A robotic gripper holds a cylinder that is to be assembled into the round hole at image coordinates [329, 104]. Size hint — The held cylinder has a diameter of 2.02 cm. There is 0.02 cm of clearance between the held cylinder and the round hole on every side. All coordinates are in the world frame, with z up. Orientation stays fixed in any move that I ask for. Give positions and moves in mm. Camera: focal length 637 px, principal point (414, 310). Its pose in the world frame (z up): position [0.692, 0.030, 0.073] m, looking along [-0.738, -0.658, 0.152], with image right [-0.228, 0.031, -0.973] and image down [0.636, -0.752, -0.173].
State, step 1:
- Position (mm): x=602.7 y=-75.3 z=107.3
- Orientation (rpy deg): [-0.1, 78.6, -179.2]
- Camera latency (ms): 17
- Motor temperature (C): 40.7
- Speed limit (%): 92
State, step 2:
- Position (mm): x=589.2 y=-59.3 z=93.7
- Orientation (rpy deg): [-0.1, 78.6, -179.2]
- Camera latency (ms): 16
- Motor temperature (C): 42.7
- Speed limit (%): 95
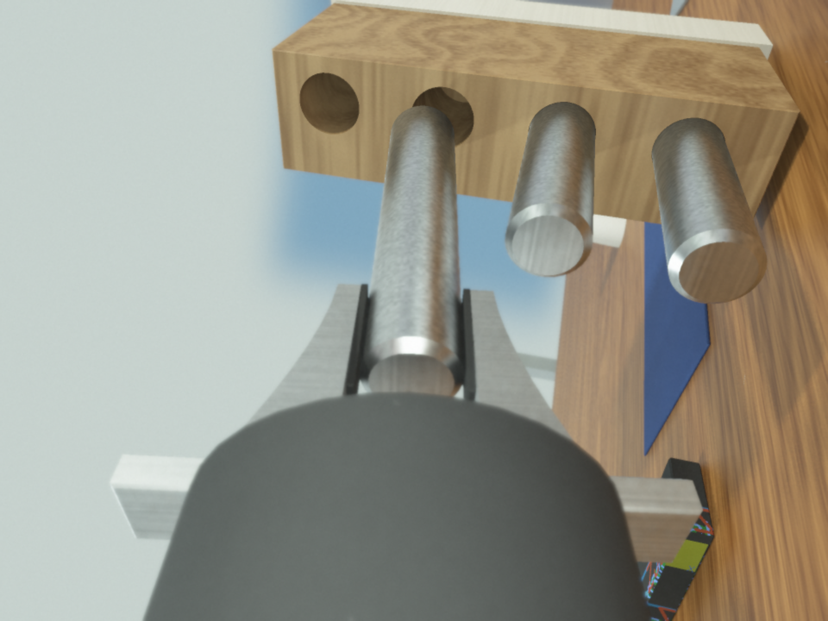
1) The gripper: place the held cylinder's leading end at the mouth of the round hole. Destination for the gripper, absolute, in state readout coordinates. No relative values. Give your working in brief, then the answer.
Now at x=589.2 y=-59.3 z=93.7
Move by x=-3.5 y=4.1 z=32.3
x: 589.2 - 3.5 = 585.7
y: -59.3 + 4.1 = -55.2
z: 93.7 + 32.3 = 126.0
So: x=585.7 y=-55.2 z=126.0

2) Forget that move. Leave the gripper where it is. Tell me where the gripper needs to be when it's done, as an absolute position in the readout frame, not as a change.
x=589.2 y=-59.3 z=93.7

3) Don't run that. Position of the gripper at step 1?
x=602.7 y=-75.3 z=107.3
